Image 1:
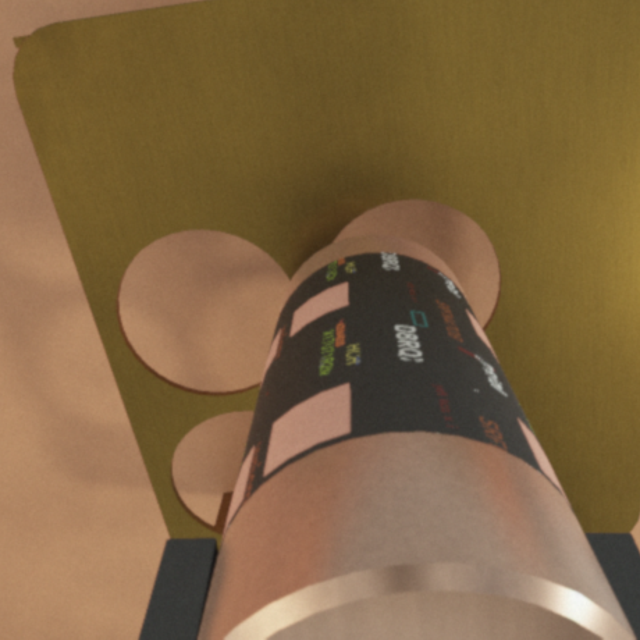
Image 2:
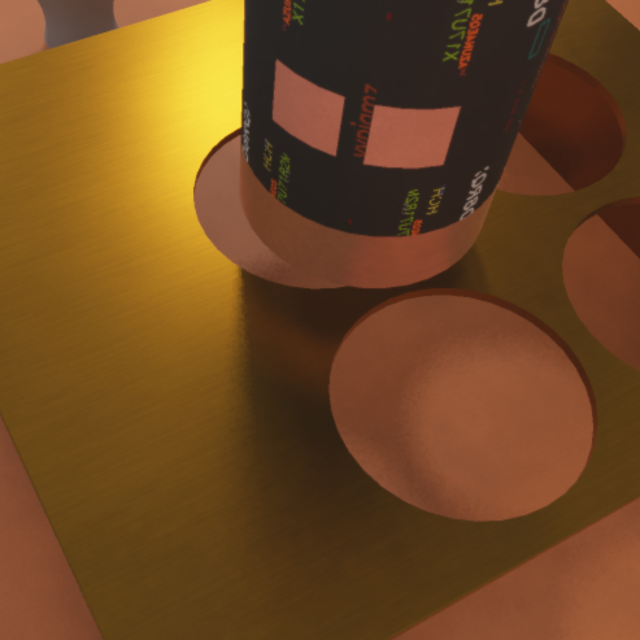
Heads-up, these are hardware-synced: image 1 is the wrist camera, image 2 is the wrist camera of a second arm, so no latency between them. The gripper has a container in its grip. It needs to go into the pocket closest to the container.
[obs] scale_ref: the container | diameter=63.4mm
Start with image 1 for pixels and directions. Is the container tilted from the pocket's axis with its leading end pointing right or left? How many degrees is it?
0°
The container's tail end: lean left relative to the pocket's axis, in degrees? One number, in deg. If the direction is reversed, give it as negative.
0
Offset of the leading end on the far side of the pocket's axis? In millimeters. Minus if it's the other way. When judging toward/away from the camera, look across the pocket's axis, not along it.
+4.8
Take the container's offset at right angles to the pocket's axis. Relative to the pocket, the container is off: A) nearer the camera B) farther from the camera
B
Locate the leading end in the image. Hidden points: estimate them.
(373, 322)
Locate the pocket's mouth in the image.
(410, 290)
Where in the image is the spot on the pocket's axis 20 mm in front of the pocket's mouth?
(416, 312)
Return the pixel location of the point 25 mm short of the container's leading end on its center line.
(377, 357)
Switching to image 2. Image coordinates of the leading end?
(361, 195)
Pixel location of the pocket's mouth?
(311, 194)
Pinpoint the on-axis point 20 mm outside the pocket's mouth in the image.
(318, 139)
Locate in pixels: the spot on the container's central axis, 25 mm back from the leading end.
(376, 120)
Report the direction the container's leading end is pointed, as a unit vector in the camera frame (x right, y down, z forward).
[-0.05, 0.51, 0.86]
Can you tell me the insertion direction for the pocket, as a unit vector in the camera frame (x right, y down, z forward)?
[-0.05, 0.51, 0.86]
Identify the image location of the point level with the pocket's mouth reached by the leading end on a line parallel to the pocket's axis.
(355, 223)
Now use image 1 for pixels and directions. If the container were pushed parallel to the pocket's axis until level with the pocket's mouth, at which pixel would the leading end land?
(372, 309)
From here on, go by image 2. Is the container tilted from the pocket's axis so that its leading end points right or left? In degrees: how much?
0°
